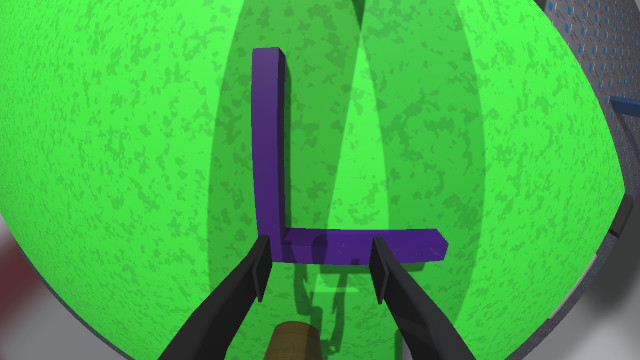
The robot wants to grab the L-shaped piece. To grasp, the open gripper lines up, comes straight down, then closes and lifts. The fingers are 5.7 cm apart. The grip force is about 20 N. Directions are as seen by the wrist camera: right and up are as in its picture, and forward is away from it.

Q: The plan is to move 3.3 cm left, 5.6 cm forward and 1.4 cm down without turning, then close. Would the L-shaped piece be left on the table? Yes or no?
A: Yes

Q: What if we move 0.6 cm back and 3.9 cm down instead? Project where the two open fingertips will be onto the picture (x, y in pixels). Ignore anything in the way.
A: [272, 313] and [368, 314]

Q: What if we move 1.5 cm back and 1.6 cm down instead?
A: [267, 286] and [374, 288]

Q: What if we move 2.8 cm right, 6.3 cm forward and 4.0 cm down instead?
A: [320, 273] and [385, 272]

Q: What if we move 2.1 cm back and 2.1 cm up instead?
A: [261, 220] and [381, 222]
